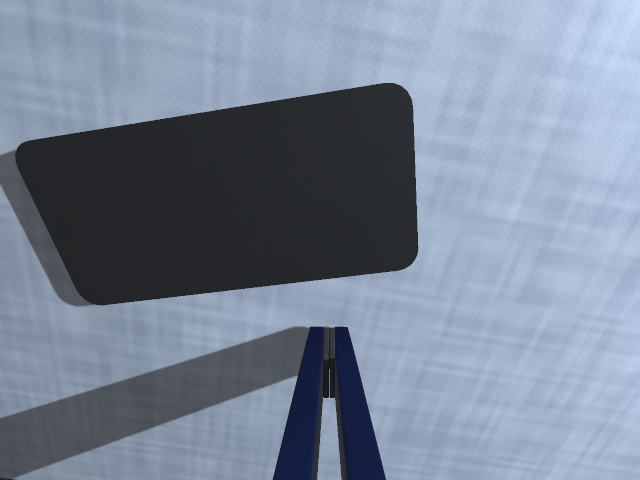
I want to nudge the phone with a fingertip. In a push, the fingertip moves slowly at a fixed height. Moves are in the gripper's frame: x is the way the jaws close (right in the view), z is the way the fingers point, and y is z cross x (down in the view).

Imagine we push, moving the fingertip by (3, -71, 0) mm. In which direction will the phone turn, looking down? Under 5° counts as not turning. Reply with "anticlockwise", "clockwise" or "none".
anticlockwise

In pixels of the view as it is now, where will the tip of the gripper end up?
(337, 190)

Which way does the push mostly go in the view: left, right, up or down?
up

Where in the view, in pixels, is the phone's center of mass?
(227, 206)

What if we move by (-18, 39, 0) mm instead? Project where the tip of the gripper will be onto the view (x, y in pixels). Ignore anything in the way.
(292, 409)

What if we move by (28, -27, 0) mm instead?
(396, 293)
